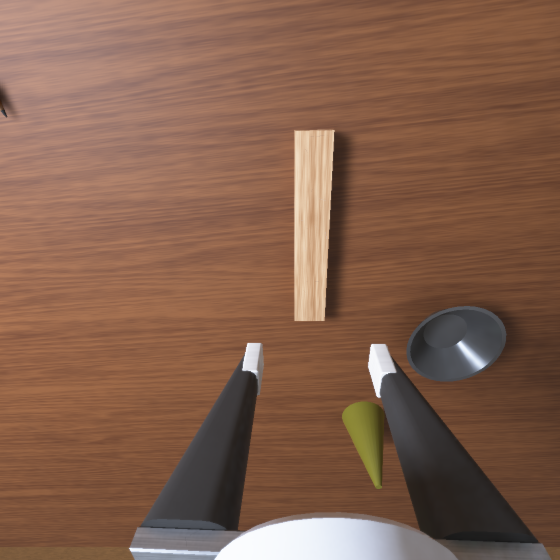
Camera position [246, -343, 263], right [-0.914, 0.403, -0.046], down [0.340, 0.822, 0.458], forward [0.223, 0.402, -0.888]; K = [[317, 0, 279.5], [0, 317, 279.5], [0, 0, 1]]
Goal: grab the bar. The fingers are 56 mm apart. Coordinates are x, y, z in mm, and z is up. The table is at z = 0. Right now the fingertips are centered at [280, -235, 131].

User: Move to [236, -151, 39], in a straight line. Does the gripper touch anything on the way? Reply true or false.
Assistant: false
